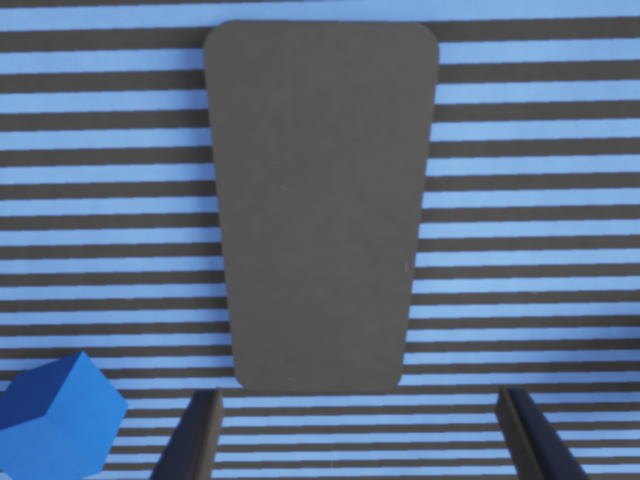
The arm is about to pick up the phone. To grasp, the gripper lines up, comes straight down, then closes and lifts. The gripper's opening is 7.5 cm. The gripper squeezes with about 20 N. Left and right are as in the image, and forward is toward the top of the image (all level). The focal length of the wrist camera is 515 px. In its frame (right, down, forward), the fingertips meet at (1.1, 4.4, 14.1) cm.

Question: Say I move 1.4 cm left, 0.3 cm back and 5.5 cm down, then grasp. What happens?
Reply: The fingers miss it, and close on air.

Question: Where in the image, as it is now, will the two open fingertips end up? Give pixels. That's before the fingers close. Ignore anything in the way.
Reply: (209, 291) and (412, 290)

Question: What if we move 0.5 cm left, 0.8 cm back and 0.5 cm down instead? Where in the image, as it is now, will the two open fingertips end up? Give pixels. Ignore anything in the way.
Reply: (211, 406) and (469, 406)

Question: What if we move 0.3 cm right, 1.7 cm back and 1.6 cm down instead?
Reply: (245, 398) and (481, 397)

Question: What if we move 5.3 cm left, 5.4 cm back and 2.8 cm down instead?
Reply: (108, 445) and (308, 444)

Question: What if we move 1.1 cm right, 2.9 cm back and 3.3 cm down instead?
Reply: (276, 387) and (486, 386)

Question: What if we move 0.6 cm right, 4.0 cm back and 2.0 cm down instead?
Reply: (261, 437) and (477, 436)
